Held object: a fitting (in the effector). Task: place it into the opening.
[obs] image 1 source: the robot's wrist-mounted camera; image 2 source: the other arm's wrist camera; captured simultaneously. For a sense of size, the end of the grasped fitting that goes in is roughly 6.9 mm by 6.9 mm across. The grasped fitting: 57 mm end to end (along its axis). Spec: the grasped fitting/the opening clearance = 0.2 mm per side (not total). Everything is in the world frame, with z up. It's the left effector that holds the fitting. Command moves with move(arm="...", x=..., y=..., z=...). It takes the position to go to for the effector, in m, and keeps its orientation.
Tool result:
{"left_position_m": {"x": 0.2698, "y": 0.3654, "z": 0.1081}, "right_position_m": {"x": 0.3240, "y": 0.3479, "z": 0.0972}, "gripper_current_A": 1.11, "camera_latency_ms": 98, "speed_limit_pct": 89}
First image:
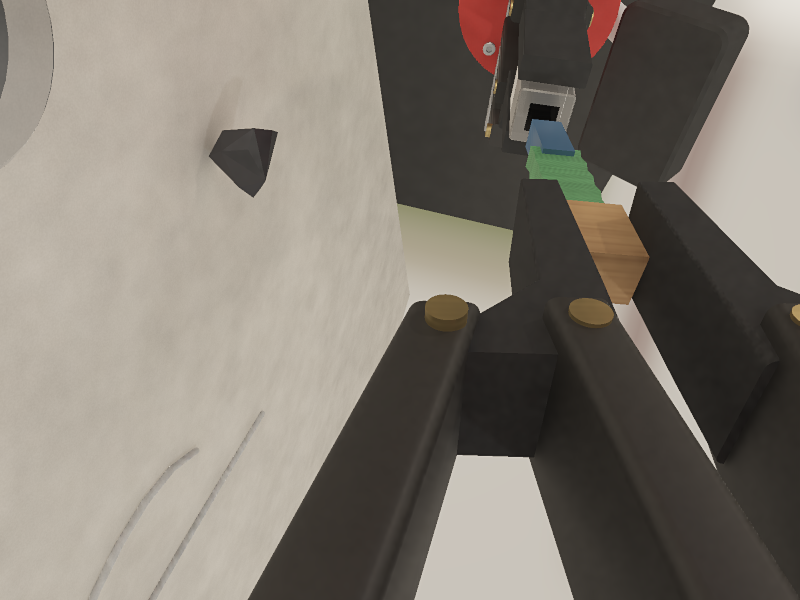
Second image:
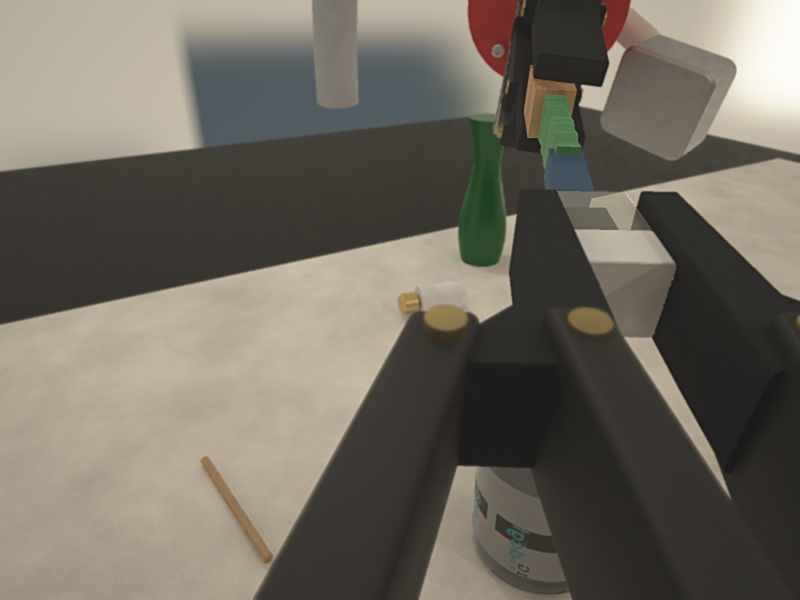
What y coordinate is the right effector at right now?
0.3479
